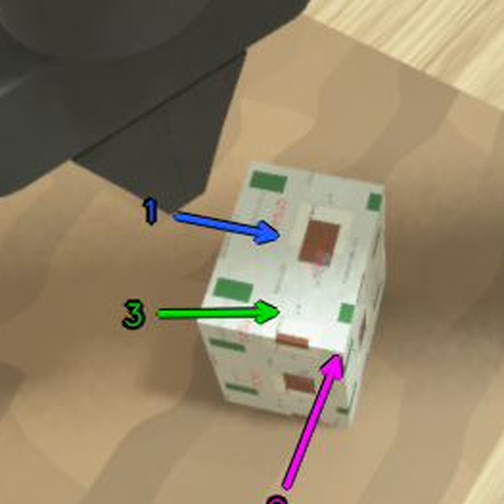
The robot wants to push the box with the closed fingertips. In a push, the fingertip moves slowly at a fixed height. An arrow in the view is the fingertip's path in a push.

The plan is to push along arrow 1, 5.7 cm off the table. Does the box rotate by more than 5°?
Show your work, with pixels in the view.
The push goes from (177, 216) to (274, 235).
In the view, it goes mostly right.
The center of mass is at (302, 298). Projected to the push's height, it's at (301, 291).
The push's line passes above the center of mass.
Pushing right, above the center of mass, turns it clockwise.
Answer: Yes.
